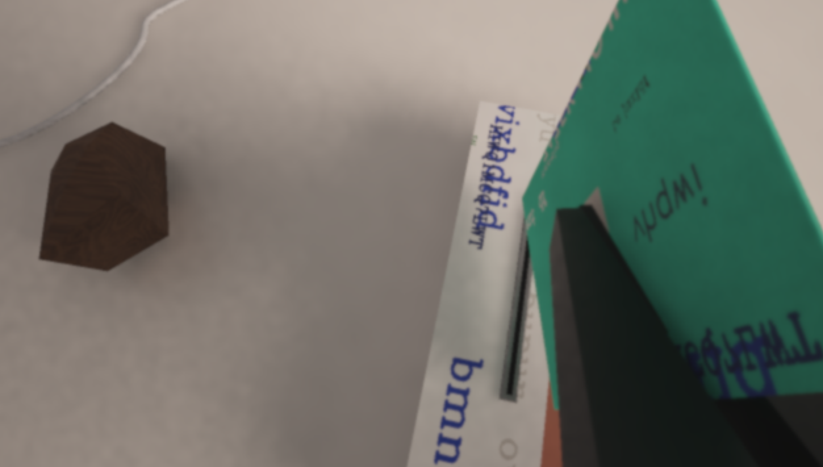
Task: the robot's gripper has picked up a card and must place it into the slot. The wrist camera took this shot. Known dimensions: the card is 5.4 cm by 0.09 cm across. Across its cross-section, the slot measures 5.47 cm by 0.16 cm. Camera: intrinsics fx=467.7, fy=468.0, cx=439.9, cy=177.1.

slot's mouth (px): (522, 288)
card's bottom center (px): (537, 293)
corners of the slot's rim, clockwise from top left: (531, 201), (536, 202), (512, 392), (506, 390)
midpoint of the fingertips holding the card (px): (589, 223)
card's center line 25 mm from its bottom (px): (565, 264)
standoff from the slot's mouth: 8.7 mm
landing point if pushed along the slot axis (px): (531, 299)
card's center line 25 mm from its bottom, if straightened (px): (562, 269)

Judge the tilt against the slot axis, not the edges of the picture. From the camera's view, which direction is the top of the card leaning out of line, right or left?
Right

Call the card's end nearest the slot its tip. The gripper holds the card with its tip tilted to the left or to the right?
The tip is tilted to the left.

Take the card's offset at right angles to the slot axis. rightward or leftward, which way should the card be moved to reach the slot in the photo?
leftward

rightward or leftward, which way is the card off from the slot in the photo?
rightward

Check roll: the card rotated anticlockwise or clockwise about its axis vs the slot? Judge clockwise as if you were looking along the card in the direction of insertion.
anticlockwise

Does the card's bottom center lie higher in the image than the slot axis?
no

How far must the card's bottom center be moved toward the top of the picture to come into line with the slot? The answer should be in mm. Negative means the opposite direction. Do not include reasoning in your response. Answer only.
3.0

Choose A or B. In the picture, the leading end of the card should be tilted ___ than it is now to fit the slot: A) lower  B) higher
B

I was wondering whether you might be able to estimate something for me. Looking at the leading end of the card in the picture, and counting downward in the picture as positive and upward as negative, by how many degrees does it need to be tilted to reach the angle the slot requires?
-2°
